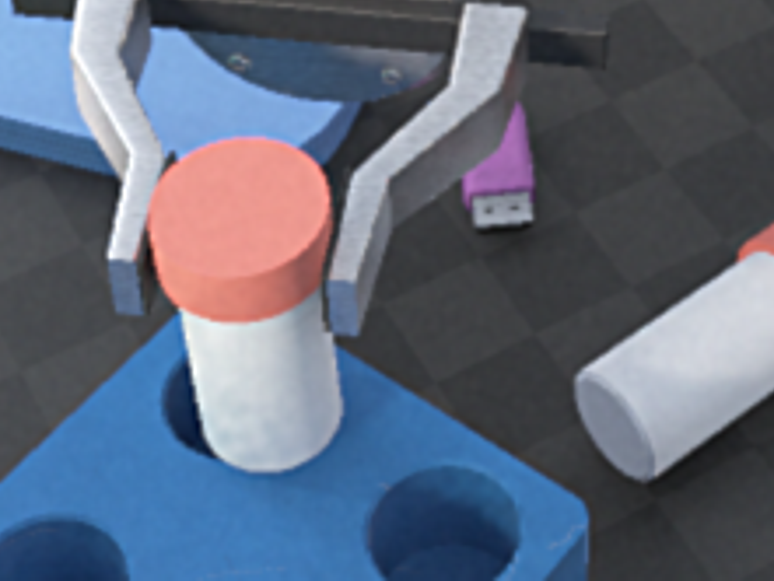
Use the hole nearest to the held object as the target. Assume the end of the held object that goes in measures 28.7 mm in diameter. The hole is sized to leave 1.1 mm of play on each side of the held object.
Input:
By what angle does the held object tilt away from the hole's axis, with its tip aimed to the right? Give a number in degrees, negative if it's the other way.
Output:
1
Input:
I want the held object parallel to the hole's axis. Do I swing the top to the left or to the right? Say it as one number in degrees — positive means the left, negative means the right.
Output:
-1
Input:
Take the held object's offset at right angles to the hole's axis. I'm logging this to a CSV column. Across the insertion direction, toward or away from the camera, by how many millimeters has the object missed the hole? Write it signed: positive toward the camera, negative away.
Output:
7.9
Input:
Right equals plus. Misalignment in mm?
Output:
6.4 mm
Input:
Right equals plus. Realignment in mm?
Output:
-6.4 mm
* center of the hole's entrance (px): (239, 394)
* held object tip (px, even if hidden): (272, 415)
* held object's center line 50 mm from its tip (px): (248, 265)
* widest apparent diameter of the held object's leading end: 126 px
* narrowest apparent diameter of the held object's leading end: 101 px
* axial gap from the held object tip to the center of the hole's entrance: 1.6 mm
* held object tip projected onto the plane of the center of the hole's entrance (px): (273, 420)
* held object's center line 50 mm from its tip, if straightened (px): (254, 264)
